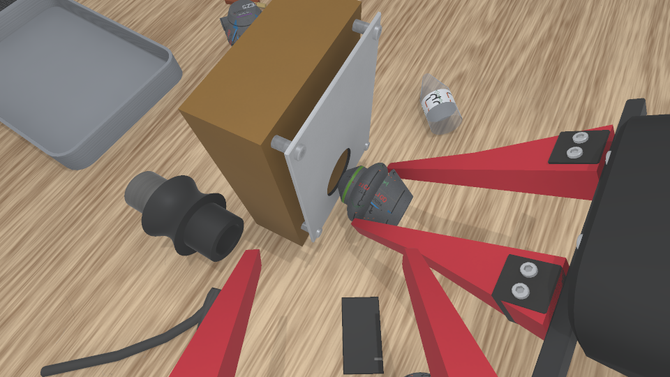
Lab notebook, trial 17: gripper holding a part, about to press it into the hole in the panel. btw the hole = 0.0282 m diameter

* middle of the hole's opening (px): (339, 172)
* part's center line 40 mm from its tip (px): (403, 212)
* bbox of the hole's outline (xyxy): [327, 148, 350, 195]
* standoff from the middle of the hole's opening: 0.7 mm
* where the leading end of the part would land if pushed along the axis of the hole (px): (342, 178)
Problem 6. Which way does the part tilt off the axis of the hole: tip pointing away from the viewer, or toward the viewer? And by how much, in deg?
away, 1 deg
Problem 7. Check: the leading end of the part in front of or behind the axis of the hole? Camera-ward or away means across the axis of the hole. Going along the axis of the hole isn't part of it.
behind
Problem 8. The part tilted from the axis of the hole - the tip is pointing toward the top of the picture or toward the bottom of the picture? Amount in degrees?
up, 5 deg
